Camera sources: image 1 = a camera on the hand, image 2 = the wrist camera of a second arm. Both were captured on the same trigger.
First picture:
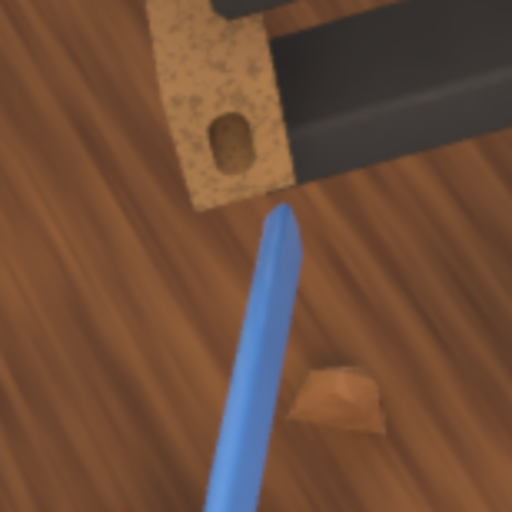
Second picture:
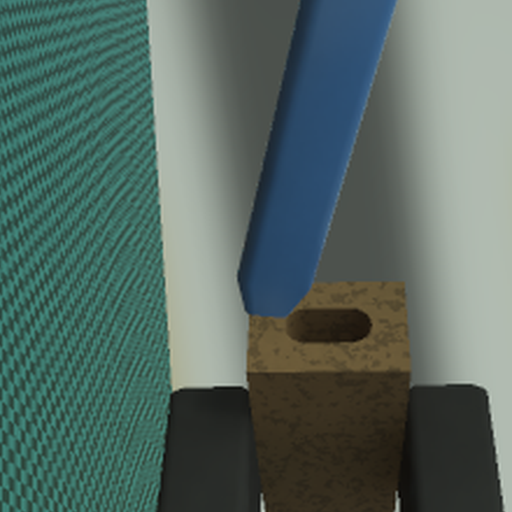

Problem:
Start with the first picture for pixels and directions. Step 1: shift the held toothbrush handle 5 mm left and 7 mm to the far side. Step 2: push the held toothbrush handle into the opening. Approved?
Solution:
No. That move goes the wrong way. Tilt the held toothbrush handle's rear end 13.6 degrees right and 15.5 degrees to the far side, pivoting on its leading end. Turn it 10.3 degrees clockwise, as seen from its rear end. Move the held toothbrush handle 5 mm left and 7 mm to the near side. Then push it straight in.
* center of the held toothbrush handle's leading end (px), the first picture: (287, 220)
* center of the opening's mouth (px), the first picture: (231, 145)
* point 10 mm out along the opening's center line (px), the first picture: (243, 204)
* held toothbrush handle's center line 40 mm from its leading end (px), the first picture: (246, 427)
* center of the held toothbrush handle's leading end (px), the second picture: (266, 311)
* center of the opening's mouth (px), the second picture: (328, 325)
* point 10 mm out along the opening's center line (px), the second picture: (327, 265)
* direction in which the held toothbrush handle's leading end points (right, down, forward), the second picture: [-0.26, 0.72, 0.64]
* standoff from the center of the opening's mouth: 8 mm
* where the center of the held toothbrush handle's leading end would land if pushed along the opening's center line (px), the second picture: (271, 358)
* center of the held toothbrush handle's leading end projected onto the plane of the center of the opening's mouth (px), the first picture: (278, 172)
